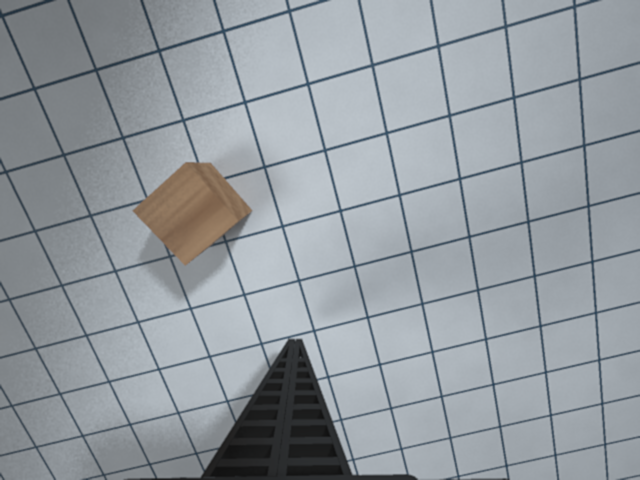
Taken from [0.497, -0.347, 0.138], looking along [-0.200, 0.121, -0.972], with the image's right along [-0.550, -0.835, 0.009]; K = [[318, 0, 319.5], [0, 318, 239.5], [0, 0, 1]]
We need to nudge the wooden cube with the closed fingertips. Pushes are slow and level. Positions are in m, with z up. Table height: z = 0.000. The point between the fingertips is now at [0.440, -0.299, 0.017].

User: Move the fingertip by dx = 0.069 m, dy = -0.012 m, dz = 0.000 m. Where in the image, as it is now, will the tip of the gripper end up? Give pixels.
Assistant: [217, 191]

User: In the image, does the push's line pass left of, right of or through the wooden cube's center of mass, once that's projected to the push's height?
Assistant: Right of it

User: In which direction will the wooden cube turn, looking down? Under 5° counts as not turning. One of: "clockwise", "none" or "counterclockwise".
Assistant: counterclockwise

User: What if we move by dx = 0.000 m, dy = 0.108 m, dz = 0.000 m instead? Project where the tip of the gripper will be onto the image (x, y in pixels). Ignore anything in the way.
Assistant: [102, 459]

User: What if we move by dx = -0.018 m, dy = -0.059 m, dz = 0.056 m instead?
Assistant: [525, 406]

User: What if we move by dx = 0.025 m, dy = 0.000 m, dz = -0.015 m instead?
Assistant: [265, 283]
